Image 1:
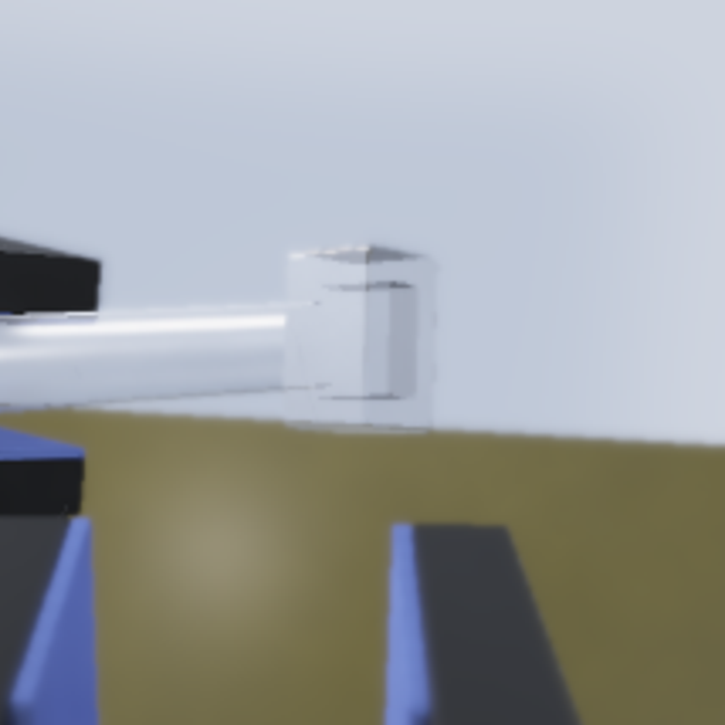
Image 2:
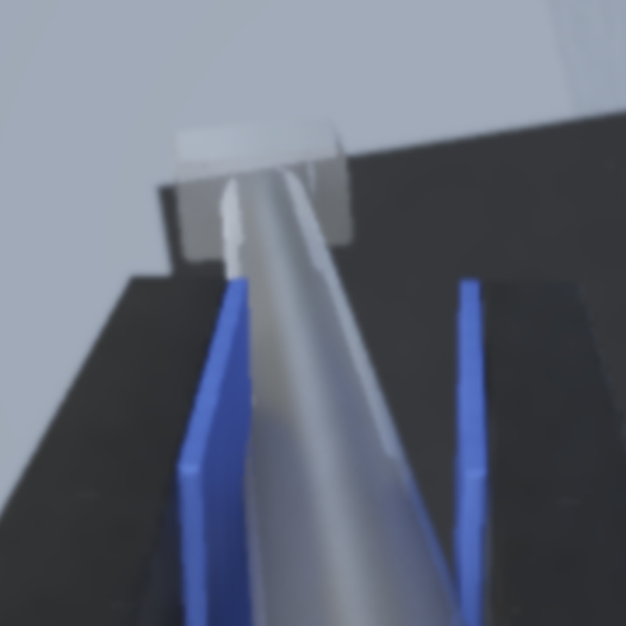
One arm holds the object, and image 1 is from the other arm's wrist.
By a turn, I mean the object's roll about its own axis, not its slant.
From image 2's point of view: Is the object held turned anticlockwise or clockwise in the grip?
anticlockwise
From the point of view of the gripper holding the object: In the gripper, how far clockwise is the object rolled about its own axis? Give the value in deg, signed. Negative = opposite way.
-4
